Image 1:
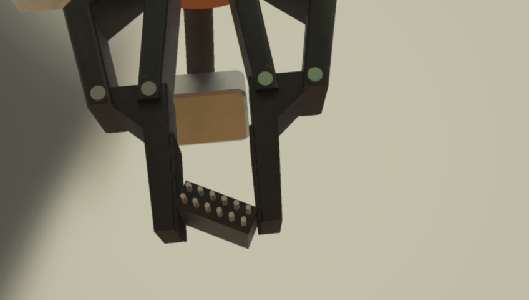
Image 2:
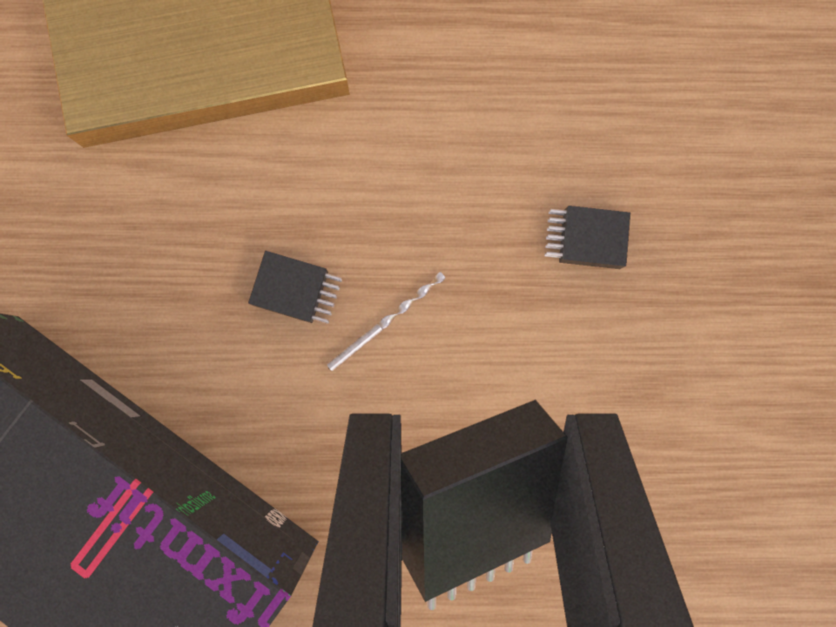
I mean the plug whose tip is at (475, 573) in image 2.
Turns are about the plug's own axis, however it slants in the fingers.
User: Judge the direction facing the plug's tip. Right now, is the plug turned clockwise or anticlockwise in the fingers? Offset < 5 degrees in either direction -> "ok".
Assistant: Clockwise

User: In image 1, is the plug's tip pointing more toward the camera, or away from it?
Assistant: Toward

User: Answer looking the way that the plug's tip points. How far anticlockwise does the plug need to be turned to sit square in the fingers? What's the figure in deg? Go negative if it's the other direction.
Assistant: -26

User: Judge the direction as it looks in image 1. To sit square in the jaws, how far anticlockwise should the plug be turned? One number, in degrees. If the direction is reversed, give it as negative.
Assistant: 26
